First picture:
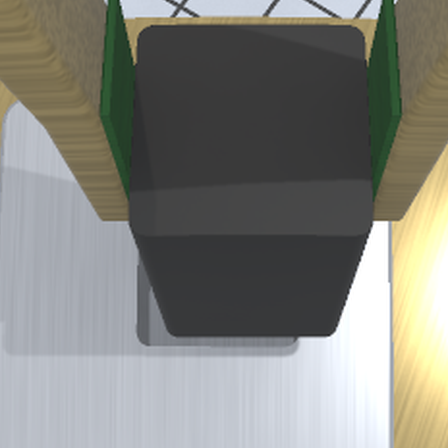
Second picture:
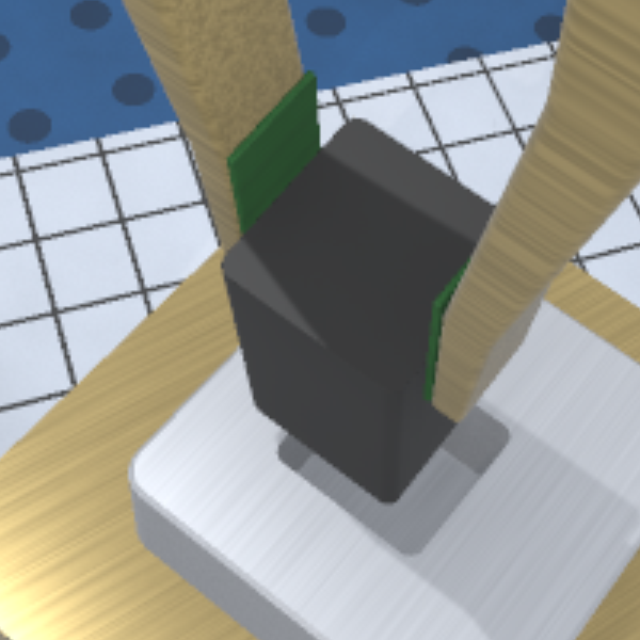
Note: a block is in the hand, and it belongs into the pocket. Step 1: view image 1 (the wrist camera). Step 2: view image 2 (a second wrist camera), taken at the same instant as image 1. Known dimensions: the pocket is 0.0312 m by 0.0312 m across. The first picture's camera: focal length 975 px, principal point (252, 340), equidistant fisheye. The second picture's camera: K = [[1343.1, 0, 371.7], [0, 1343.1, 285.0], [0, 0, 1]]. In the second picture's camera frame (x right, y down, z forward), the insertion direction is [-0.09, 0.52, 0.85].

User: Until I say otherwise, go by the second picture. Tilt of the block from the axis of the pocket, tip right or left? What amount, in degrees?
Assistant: right, 4 deg
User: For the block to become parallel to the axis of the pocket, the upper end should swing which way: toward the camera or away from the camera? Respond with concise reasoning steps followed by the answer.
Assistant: If it were straight, the block would be seen about 28° from end-on
It's seen about 20° from end-on
Its upper end leans 28 - 20 = 8° toward the camera, so its tip points away from the camera
Answer: away
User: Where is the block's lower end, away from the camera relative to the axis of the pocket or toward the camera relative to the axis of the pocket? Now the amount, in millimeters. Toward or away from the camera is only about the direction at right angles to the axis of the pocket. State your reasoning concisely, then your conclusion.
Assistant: Tip at (373, 387), pocket at (395, 443)
Gap along the axis ≈ 13.4 mm
Pushed straight in, it lands at (366, 421)
Its miss has a component of 14.6 px away from the camera
Scale that way ≈ 5.1 px/mm
Offset = 14.6 / 5.1 = 2.9 mm
Answer: away, 2.9 mm
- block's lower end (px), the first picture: (251, 255)
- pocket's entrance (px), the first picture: (218, 266)
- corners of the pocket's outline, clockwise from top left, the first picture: (139, 188), (298, 188), (299, 346), (136, 346)
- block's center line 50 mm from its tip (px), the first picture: (251, 137)
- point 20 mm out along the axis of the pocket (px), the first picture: (214, 248)
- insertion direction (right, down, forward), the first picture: [0.00, 0.07, 1.00]
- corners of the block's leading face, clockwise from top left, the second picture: (358, 274), (497, 372), (390, 509), (248, 402)
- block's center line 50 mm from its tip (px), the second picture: (373, 261)
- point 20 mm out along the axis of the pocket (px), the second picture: (408, 392)
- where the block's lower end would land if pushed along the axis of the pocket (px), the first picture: (251, 266)
